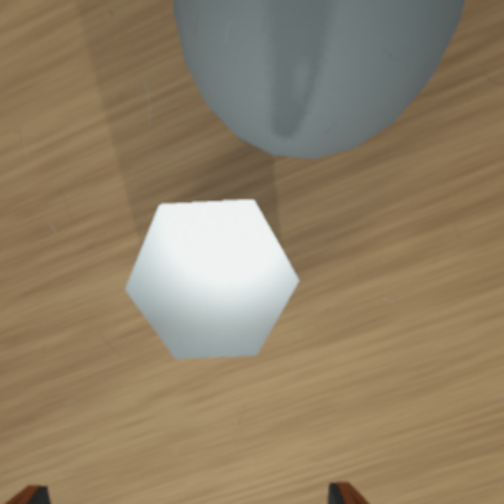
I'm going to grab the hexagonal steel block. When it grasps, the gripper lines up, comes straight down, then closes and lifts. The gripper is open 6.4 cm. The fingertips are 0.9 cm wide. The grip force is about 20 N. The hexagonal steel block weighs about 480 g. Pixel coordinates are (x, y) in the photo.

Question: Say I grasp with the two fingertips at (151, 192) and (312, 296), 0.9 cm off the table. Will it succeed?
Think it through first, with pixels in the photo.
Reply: Way in: clear.
The fingers overlap it by 2.9 cm from their tips.
Width at the pads: 4.2 cm
Once gripped, the pads press on it head-on.
Weight: about 480 g
Center of mass: (213, 275), 1.1 cm horizontally from the middle of where it's gripped
The pads can hold that.
Answer: Yes
